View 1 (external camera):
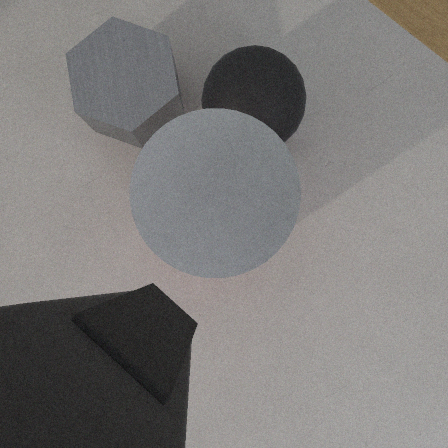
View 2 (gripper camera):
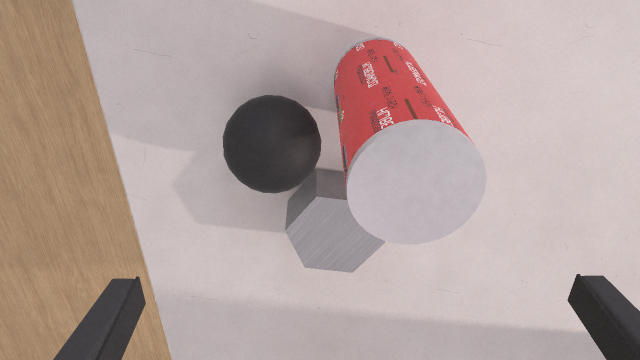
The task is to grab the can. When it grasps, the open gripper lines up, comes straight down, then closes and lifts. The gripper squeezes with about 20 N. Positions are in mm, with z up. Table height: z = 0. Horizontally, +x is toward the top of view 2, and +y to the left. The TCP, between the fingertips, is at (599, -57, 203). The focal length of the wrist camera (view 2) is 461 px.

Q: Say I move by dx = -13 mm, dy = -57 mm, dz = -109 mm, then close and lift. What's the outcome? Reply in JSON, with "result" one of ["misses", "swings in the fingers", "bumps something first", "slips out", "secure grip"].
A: {"result": "bumps something first"}
